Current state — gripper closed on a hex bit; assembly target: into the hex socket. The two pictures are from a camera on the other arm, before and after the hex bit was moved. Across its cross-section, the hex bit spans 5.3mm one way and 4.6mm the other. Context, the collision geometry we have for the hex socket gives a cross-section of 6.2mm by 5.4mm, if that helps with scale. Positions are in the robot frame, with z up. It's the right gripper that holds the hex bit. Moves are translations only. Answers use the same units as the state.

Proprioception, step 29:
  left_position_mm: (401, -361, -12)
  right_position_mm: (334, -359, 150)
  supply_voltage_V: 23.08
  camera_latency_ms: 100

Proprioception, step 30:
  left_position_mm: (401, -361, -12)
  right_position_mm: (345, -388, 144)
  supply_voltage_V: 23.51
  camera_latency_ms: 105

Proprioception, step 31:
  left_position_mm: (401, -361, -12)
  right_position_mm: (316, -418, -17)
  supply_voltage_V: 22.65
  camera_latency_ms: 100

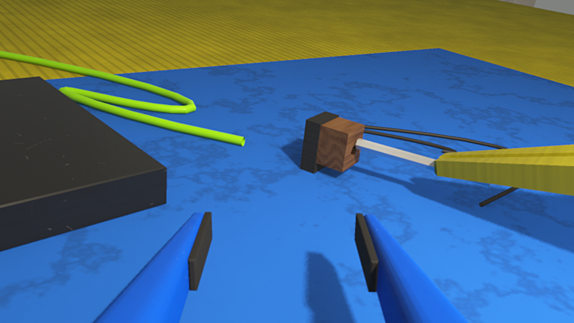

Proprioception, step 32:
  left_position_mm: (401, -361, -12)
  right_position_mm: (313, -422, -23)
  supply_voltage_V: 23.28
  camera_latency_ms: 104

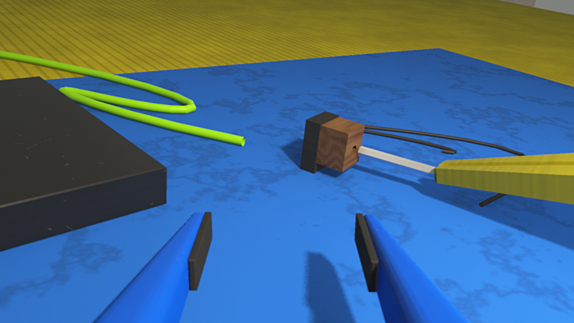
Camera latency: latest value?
104 ms
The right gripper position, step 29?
(334, -359, 150)
